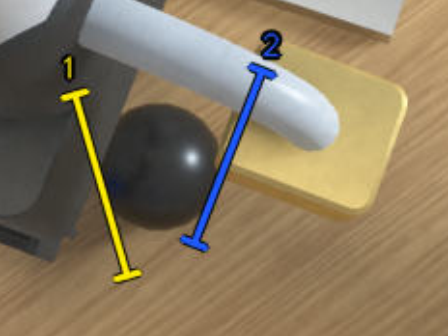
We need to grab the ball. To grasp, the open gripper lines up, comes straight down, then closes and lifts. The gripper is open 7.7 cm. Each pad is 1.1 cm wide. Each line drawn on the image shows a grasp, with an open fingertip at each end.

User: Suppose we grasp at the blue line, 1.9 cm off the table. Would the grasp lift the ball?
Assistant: No.
